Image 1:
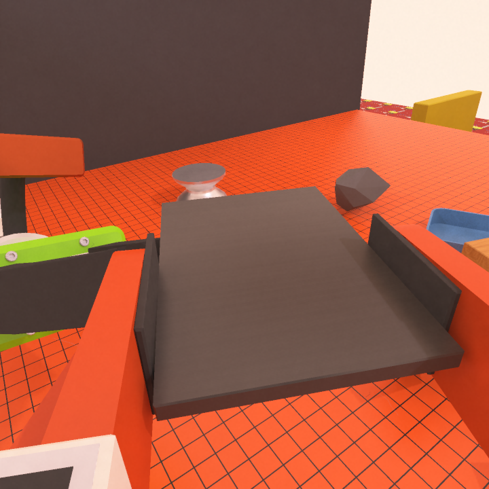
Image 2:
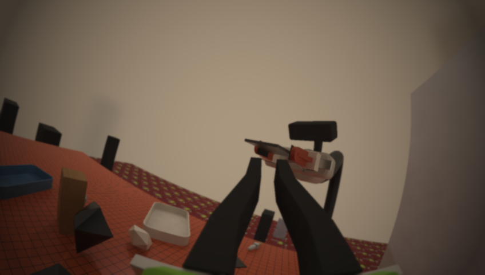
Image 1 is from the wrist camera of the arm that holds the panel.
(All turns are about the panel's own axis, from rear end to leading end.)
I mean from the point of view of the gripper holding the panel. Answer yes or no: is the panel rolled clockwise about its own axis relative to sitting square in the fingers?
no
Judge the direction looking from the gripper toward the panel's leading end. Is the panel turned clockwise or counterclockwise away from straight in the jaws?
counterclockwise
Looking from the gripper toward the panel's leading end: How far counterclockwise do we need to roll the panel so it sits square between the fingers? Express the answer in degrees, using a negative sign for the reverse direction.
-2
